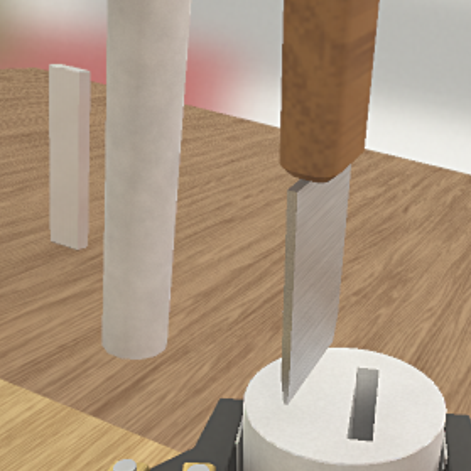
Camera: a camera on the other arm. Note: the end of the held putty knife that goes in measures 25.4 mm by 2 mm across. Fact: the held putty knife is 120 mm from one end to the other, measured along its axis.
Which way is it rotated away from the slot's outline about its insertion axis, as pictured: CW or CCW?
CW

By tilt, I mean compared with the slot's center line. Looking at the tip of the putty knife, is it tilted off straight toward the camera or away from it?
Away

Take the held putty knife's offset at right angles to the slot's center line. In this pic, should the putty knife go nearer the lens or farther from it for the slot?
Nearer

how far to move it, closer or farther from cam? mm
closer, 1.0 mm

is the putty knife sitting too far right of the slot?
no

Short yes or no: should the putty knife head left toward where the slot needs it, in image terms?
No

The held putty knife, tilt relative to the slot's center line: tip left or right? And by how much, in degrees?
left, 1.1 deg
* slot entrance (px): (364, 401)
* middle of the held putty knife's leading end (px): (309, 370)
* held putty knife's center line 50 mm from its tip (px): (322, 167)
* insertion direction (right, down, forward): [-0.07, 0.92, 0.39]
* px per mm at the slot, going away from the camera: 2.5
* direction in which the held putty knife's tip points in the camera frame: [-0.09, 0.84, 0.54]
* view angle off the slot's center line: 56.0 deg
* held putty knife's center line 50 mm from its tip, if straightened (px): (320, 153)
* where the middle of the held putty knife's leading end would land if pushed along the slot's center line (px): (308, 395)
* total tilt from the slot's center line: 9.7 deg
